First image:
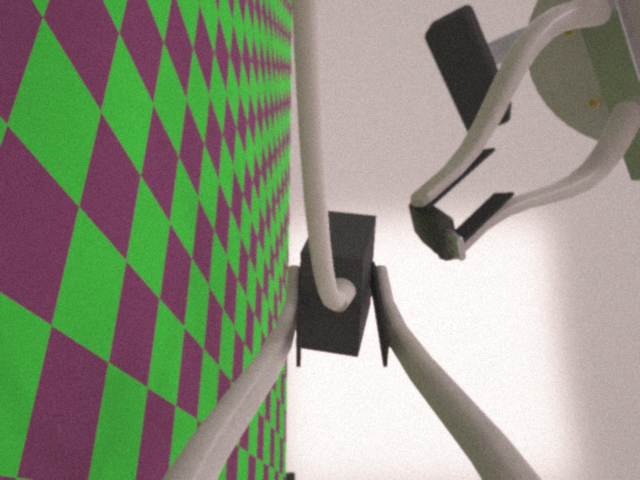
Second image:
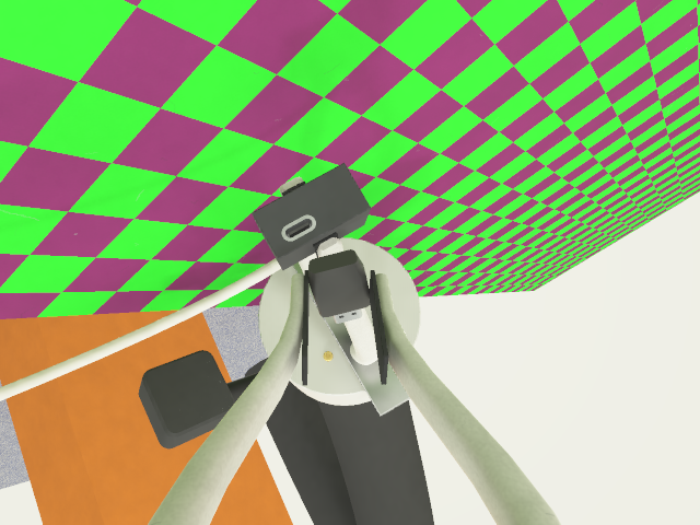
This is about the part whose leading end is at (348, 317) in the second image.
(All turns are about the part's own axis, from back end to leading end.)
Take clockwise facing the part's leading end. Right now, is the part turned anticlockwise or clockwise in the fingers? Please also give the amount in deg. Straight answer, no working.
9.6° clockwise
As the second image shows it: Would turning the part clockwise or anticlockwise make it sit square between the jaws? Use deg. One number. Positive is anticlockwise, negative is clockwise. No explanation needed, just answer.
-9.6
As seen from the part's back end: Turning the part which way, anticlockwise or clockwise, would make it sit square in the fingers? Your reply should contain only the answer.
Clockwise
